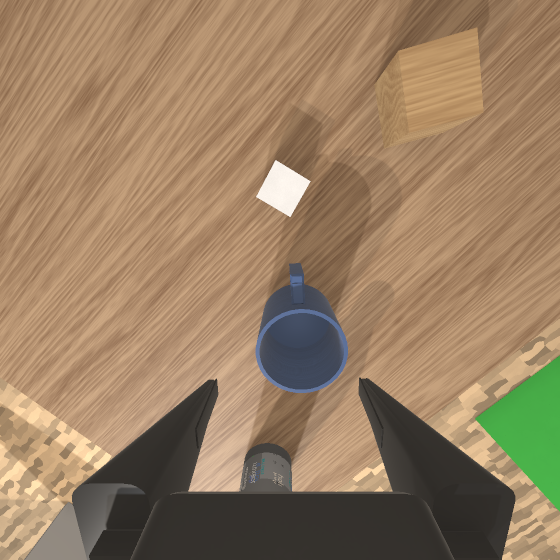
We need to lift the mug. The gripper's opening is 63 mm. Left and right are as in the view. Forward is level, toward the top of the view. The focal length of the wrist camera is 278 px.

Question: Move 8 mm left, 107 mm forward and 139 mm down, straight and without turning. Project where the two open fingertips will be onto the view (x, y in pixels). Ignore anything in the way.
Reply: (240, 174) and (315, 172)

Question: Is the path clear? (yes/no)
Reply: yes
